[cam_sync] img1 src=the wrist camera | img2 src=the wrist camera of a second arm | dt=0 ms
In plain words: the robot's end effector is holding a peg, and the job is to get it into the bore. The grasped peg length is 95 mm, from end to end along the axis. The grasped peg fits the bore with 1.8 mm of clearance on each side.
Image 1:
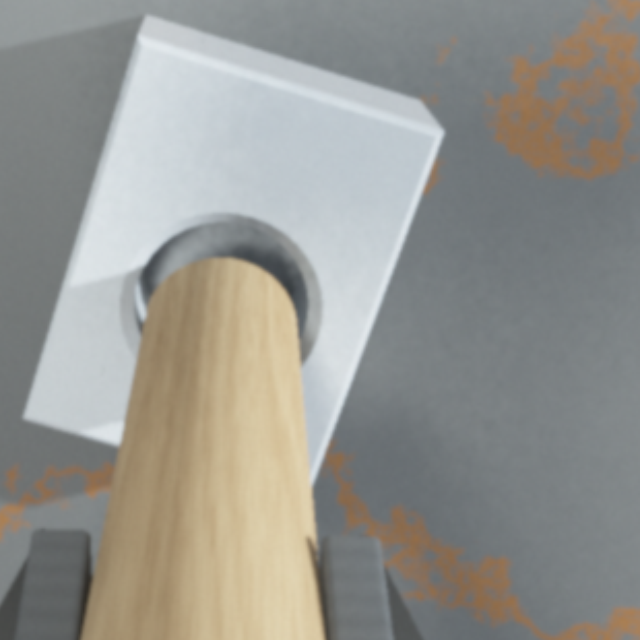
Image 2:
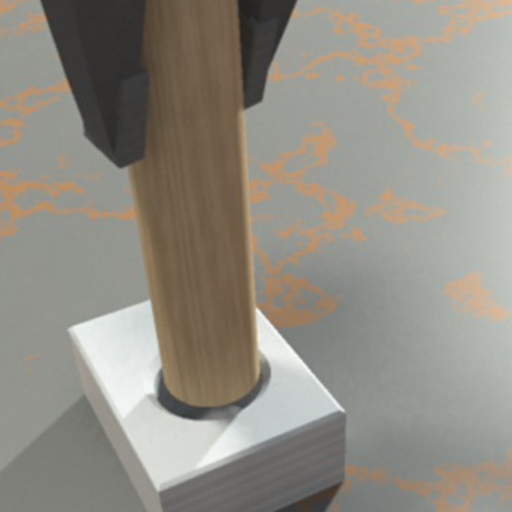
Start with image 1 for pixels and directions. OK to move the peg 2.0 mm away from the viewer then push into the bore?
Not yet. That move goes the wrong way. Move the peg 2.0 mm toward the viewer. Then guide it straight in.
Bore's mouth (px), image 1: (221, 310)
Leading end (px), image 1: (220, 329)
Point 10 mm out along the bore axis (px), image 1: (221, 335)
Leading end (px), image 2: (211, 371)
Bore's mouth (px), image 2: (207, 375)
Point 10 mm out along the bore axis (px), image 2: (203, 342)
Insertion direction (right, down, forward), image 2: [0.05, 0.73, 0.68]
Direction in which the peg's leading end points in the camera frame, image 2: [0.05, 0.70, 0.71]
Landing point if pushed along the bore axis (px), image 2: (212, 379)
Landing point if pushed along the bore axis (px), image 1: (220, 323)
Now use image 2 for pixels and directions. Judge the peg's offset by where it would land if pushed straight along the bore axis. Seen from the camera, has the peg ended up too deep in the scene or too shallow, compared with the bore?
Too shallow
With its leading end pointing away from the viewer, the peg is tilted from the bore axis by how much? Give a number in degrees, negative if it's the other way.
2
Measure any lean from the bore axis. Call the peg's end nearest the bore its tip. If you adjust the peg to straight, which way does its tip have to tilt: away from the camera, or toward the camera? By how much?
Toward the camera, 2 degrees
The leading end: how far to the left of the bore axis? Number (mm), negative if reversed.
-1.1
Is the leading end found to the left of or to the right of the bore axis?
Right
